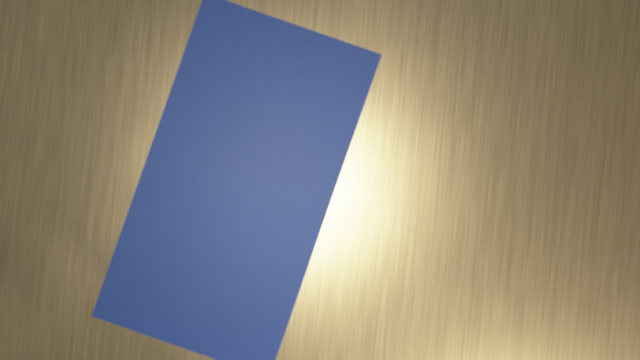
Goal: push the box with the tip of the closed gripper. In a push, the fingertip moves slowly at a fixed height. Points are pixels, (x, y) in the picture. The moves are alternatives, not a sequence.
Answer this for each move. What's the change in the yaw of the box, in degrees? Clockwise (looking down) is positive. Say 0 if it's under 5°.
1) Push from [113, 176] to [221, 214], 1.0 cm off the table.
-21
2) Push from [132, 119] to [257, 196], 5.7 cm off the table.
0
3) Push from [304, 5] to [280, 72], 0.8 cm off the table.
0
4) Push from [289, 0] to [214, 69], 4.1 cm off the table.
-14
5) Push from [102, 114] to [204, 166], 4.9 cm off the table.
0
